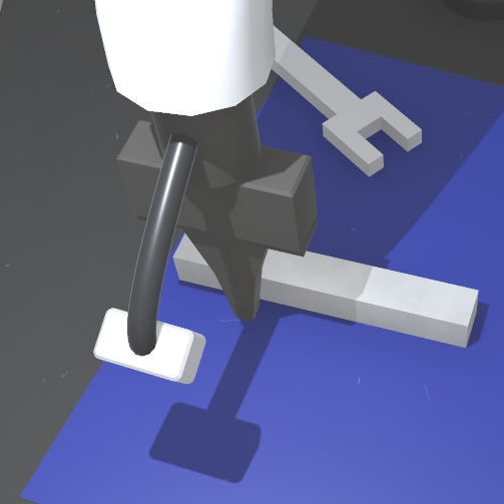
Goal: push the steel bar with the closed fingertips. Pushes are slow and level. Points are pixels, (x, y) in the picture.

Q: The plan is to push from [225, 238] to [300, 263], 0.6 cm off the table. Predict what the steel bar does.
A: It slides along with almost no turn.
